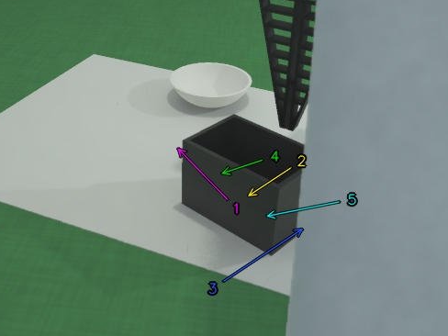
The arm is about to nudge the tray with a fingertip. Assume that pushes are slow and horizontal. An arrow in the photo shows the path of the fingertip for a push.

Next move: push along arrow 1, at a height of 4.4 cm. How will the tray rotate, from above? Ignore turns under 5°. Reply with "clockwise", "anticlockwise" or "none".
clockwise
